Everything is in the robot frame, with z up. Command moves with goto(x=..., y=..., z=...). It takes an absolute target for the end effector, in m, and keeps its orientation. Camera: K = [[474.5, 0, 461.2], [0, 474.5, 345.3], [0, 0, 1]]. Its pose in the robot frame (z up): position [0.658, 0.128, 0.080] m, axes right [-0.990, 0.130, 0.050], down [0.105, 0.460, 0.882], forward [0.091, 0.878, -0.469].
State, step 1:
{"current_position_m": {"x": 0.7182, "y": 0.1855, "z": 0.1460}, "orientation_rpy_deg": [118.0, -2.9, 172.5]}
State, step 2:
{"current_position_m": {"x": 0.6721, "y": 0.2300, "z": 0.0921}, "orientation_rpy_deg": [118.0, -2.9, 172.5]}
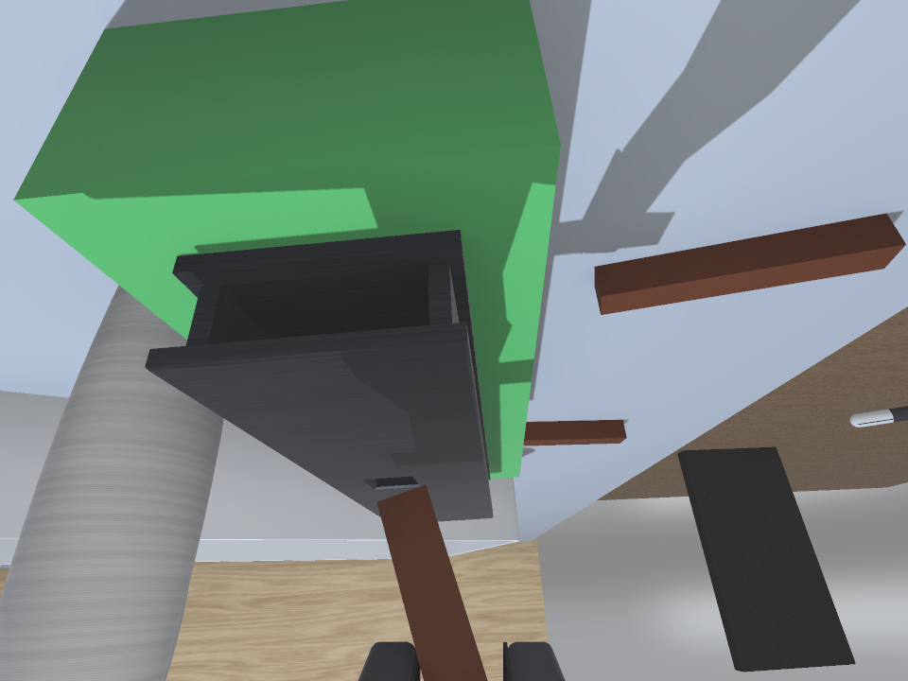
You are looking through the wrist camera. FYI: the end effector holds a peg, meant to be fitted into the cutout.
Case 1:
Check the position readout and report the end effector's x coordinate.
0.6721

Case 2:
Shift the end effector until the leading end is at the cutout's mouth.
goto(x=0.6800, y=0.2508, z=0.0843)

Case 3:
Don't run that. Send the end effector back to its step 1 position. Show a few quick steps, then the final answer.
Now at {"x": 0.6721, "y": 0.2300, "z": 0.0921}
Move by {"x": 0.0461, "y": -0.0445, "z": 0.0539}
x: 0.6721 + 0.0461 = 0.7182
y: 0.2300 - 0.0445 = 0.1855
z: 0.0921 + 0.0539 = 0.1460
So: goto(x=0.7182, y=0.1855, z=0.1460)
